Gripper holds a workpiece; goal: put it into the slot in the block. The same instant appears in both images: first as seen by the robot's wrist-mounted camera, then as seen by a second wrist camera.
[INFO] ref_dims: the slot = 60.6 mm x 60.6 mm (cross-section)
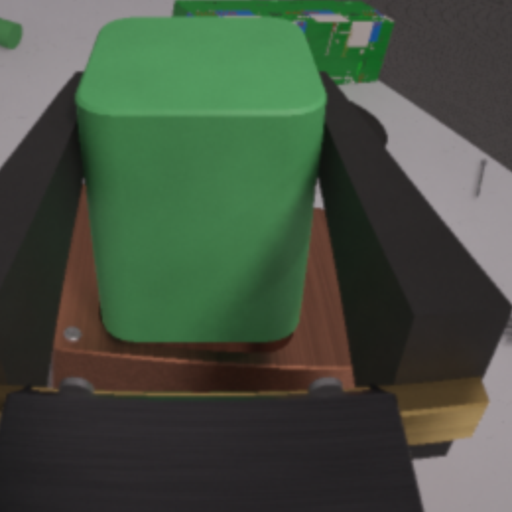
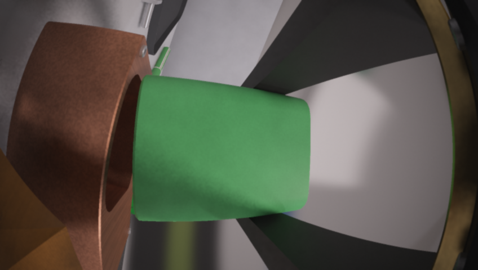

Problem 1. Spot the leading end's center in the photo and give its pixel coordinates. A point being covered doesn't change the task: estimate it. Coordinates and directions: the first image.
(200, 275)
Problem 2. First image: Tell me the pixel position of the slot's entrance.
(195, 278)
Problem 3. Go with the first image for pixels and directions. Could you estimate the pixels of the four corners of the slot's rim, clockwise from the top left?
(109, 211), (273, 228), (299, 354), (95, 340)
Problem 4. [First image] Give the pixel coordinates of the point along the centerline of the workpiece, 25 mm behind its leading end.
(200, 211)
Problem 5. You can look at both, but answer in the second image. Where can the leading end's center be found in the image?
(143, 147)
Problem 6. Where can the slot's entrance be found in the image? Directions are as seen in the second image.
(129, 143)
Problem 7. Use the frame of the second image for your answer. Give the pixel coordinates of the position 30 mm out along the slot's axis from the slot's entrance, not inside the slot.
(183, 156)
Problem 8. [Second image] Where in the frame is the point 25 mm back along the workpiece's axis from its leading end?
(194, 150)
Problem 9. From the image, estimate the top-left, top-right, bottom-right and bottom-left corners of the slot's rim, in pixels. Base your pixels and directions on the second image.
(135, 65), (149, 99), (130, 185), (103, 220)
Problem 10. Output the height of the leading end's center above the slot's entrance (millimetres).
9.0
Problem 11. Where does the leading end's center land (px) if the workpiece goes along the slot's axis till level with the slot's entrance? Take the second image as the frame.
(125, 143)
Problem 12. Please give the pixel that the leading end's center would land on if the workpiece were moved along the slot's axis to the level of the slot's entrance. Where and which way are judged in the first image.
(196, 295)
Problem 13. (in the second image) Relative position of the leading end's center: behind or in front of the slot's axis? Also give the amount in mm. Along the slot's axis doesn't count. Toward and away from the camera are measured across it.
7.7 mm in front
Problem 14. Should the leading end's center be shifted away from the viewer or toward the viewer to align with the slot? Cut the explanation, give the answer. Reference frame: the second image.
away
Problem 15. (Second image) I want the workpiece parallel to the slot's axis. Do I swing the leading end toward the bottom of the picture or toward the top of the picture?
up
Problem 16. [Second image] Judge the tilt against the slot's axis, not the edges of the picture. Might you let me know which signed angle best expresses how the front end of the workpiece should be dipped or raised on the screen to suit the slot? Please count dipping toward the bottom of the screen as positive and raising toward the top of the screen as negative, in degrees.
-9°
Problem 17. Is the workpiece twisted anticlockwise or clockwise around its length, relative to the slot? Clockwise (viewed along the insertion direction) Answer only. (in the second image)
clockwise
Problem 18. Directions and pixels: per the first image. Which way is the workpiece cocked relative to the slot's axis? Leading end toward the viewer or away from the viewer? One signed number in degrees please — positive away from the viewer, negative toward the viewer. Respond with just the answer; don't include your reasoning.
+1
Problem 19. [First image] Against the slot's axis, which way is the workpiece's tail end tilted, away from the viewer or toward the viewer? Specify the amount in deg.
1 degree toward
